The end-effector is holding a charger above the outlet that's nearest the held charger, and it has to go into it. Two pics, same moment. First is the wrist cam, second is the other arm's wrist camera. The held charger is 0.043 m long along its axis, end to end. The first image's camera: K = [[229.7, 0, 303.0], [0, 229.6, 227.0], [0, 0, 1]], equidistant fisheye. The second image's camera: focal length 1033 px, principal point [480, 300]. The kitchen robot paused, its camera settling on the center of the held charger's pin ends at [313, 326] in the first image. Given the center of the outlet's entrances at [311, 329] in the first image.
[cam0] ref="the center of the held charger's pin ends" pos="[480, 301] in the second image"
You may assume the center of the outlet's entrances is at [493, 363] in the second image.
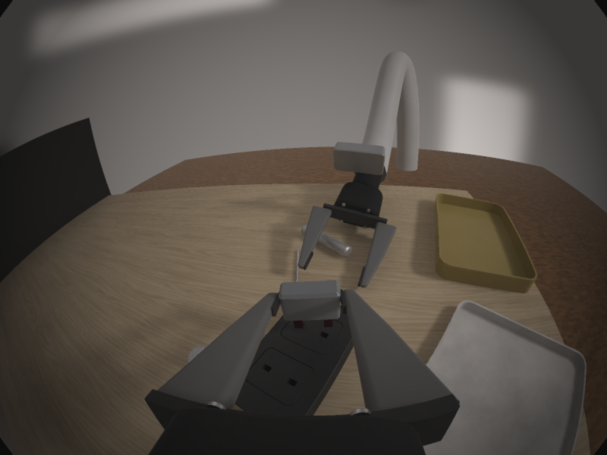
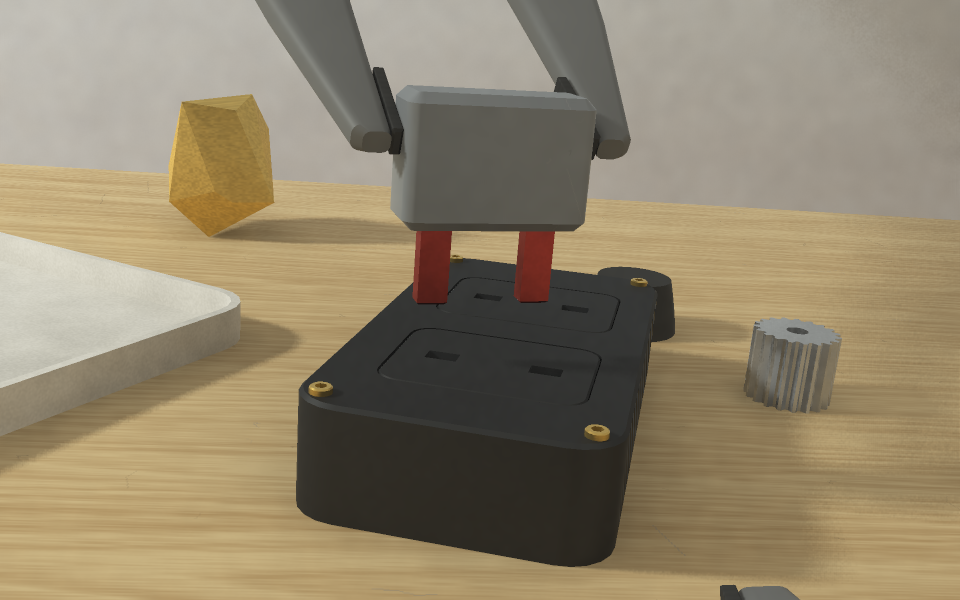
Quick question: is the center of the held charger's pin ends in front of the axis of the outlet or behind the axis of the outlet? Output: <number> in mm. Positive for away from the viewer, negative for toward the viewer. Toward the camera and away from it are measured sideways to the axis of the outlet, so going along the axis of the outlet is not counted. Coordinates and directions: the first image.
-4.9

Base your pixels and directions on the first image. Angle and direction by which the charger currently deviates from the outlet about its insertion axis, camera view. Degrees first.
29° counterclockwise

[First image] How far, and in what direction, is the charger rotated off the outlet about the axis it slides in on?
29 degrees counterclockwise
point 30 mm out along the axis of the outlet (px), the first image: [308, 306]
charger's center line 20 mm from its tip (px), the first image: [311, 310]
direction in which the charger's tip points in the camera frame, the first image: [0.10, 0.85, 0.51]
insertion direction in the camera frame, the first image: [0.10, 0.85, 0.51]
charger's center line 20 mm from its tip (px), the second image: [488, 207]
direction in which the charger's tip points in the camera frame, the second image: [-0.08, 0.95, 0.29]
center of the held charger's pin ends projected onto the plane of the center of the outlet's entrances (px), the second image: [476, 356]
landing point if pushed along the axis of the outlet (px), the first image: [314, 334]

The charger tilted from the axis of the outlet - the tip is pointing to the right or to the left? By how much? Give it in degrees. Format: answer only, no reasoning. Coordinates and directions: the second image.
0 deg
